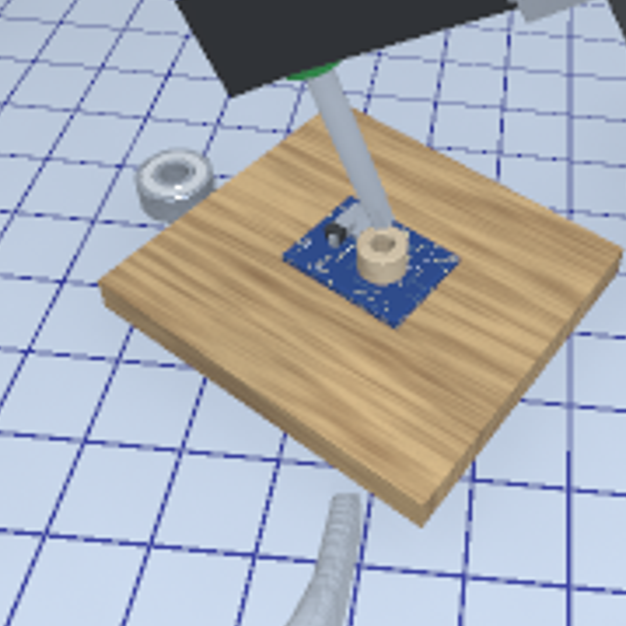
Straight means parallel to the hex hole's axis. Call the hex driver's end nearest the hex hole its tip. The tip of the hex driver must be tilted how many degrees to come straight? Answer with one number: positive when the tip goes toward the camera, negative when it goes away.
+8.9°
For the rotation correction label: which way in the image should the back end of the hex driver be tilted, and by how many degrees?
Right, 13.7°
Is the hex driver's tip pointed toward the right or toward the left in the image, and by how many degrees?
Toward the right, 13.7°
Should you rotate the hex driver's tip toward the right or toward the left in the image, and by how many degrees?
Toward the left, 13.7°
